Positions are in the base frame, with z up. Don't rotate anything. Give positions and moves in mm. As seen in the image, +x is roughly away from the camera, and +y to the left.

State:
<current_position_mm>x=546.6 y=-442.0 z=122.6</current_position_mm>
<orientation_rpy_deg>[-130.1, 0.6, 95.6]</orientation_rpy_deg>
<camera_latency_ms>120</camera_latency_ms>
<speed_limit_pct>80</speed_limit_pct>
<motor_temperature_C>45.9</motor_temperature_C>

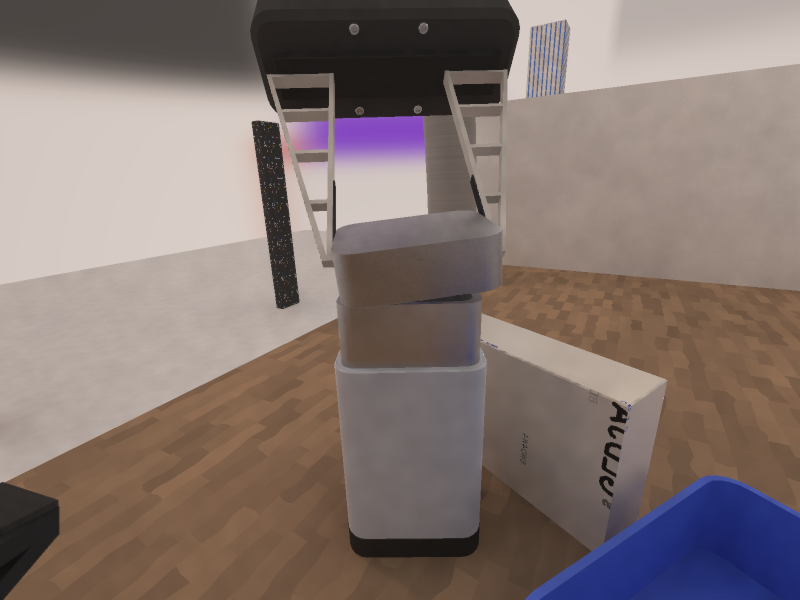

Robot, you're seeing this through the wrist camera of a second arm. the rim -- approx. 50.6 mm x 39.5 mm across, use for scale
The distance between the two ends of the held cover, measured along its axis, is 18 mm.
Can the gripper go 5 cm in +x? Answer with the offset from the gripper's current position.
x=50.0 y=0.0 z=0.0
